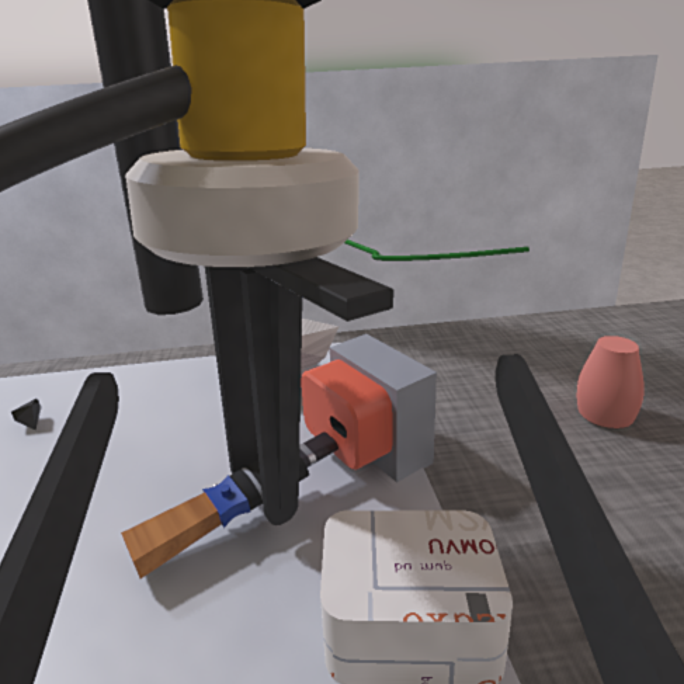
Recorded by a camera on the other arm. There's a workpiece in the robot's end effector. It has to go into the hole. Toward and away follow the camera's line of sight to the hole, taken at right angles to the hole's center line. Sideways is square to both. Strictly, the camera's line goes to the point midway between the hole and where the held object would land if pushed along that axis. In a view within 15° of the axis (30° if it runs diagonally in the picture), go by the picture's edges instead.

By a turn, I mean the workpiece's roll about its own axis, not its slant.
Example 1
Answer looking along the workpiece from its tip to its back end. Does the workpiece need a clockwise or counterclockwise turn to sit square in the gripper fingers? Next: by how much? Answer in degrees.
0.0 degrees

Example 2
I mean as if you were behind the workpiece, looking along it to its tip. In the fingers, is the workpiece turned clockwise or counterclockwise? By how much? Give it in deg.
0.0 degrees
